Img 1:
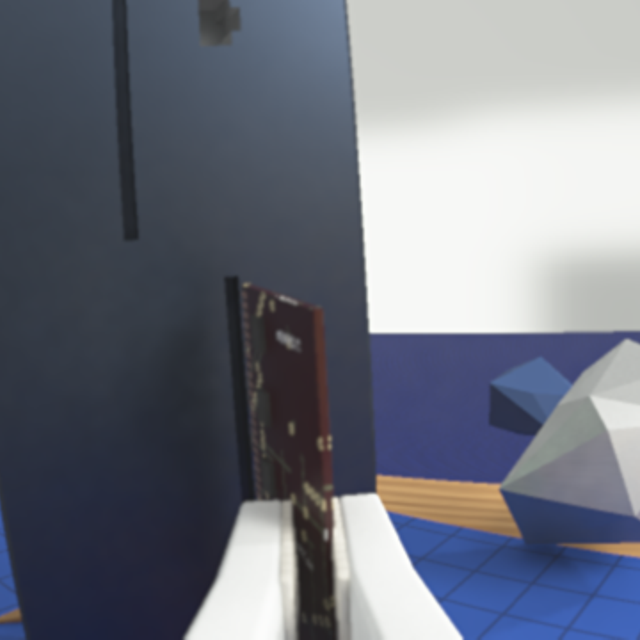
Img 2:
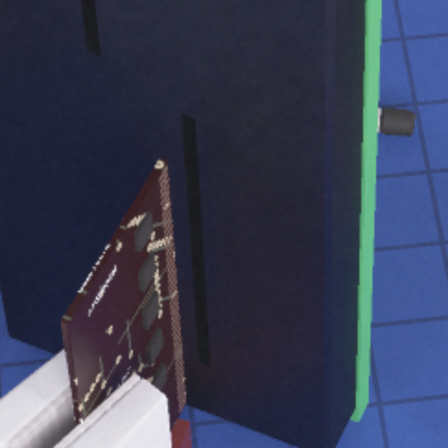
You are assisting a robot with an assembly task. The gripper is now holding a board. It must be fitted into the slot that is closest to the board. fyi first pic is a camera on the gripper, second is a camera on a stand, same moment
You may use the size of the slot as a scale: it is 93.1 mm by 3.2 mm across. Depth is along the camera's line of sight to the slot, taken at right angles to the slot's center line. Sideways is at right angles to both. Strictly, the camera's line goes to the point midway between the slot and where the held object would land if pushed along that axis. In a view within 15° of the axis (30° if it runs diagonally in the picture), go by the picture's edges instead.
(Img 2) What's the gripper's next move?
It's lined up and straight, so slide it straight in.
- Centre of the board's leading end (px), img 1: (260, 499)
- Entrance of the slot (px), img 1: (247, 482)
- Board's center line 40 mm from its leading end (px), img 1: (326, 582)
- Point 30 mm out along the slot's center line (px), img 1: (286, 533)
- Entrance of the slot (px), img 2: (196, 249)
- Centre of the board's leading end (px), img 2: (174, 288)
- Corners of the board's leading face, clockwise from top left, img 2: (161, 164), (168, 166), (186, 396), (180, 394)
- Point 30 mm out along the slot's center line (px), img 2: (135, 354)
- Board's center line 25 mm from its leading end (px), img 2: (122, 377)
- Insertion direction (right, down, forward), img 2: [0.39, -0.74, 0.55]
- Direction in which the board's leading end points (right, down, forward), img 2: [0.39, -0.74, 0.55]
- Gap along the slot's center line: 11.3 mm
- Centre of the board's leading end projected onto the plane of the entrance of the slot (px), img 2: (197, 249)
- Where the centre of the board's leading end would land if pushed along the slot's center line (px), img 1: (247, 481)

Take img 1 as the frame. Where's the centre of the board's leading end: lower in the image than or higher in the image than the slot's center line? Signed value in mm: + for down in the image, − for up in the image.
-0.1
